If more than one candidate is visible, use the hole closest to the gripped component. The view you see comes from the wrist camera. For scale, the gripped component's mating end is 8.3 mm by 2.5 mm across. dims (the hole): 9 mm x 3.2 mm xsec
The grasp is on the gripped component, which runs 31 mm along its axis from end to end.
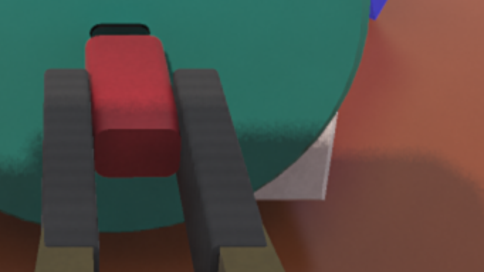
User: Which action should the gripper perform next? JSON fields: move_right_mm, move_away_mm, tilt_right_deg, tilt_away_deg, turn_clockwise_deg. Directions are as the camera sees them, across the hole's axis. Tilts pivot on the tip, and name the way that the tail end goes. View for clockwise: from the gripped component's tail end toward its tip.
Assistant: {"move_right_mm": 0.0, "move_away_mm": 0.0, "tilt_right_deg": 0, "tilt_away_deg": 0, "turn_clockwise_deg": 0}

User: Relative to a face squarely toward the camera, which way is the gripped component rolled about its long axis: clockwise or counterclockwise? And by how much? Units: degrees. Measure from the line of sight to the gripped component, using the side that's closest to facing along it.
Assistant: clockwise, 9 degrees
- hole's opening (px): (119, 33)
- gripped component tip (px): (119, 33)
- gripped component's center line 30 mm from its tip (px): (136, 148)
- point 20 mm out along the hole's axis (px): (129, 105)
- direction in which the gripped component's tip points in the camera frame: [0.00, -0.45, 0.89]
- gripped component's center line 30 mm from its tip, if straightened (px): (135, 150)
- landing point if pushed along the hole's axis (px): (119, 33)
